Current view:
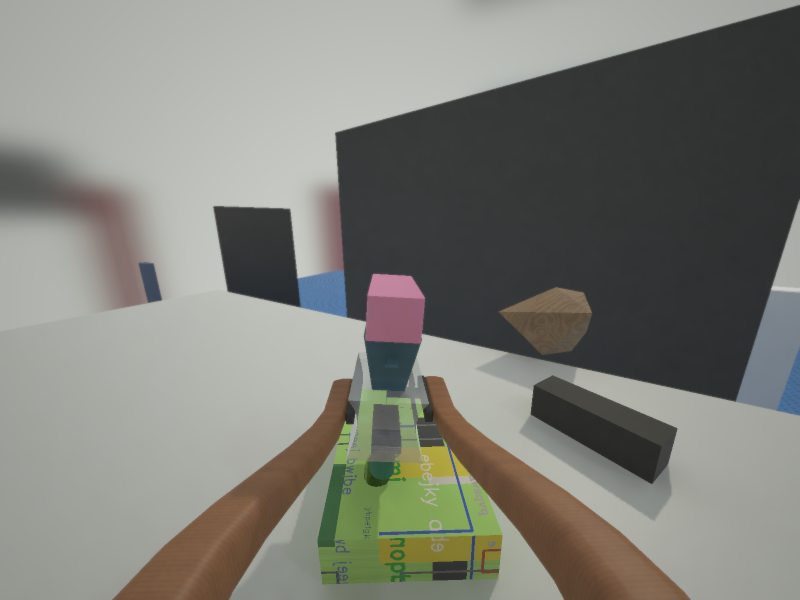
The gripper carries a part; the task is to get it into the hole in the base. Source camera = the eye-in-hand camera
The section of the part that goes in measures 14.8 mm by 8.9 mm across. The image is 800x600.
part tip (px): x=382, y=463
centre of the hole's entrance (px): x=377, y=468
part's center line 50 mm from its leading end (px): x=390, y=337
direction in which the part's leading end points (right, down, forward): [-0.06, 0.97, 0.22]
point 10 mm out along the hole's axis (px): x=376, y=446
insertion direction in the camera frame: [0.02, 0.97, 0.25]
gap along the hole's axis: 0.0029 m
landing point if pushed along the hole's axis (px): x=382, y=470
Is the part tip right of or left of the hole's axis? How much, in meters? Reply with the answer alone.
right, 0.0017 m
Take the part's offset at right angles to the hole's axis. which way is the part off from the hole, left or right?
right
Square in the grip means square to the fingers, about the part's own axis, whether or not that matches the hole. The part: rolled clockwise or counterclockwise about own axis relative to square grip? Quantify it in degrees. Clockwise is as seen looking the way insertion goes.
0°
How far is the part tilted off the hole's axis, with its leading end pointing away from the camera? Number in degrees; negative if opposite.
-1
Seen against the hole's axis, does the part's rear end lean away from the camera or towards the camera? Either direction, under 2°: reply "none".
none
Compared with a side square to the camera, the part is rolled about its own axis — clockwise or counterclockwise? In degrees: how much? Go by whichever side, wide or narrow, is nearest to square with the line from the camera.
counterclockwise, 3°
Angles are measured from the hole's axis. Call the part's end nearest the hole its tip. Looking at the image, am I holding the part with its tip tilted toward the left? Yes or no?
Yes
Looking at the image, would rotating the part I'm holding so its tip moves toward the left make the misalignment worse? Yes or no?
Yes
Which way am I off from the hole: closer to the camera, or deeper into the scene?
Closer to the camera.
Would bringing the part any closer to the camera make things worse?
Yes
